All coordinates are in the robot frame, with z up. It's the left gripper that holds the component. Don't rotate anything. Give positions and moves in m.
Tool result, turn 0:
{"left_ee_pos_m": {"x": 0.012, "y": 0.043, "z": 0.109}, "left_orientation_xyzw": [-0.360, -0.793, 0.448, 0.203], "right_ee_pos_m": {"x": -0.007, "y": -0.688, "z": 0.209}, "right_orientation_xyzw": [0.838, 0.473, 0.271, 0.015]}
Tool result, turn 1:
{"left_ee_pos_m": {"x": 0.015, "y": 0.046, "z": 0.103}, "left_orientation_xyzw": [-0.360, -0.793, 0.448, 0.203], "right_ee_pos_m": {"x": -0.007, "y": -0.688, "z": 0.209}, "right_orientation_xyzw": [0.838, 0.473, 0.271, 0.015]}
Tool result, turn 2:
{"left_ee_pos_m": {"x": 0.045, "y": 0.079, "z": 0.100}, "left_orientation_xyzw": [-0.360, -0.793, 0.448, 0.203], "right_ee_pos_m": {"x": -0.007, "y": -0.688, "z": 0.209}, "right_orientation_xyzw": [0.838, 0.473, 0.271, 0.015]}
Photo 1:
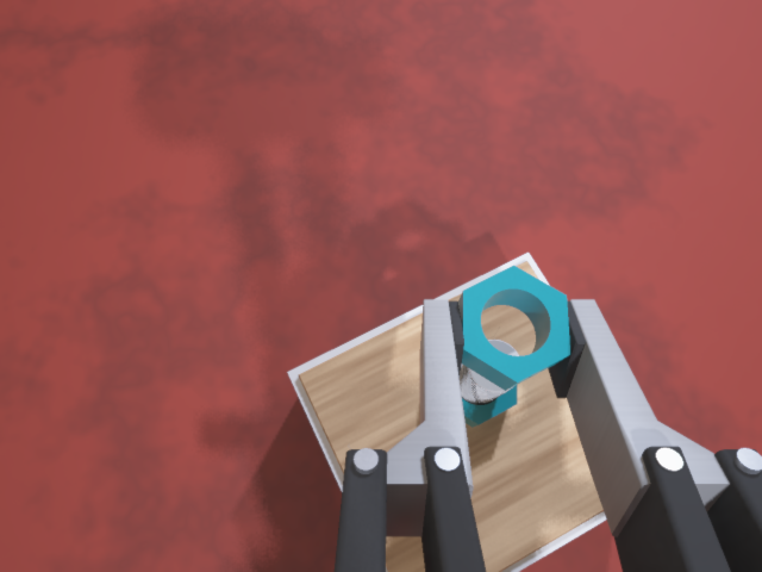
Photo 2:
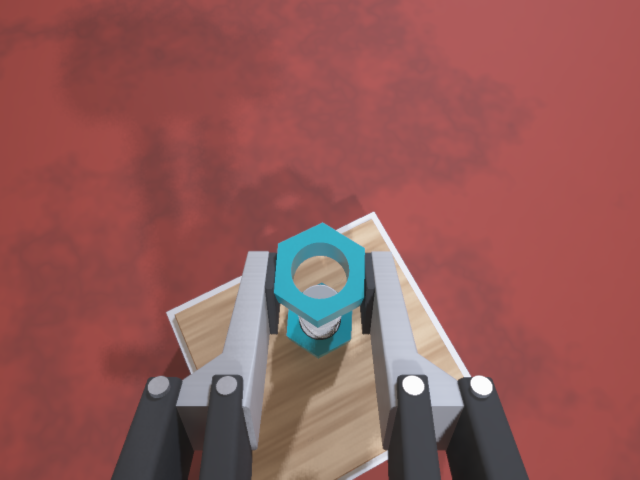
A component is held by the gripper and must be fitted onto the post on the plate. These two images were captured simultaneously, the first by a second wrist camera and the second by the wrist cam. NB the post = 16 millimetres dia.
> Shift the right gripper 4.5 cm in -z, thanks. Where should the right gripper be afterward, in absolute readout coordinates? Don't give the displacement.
{"x": -0.007, "y": -0.688, "z": 0.164}
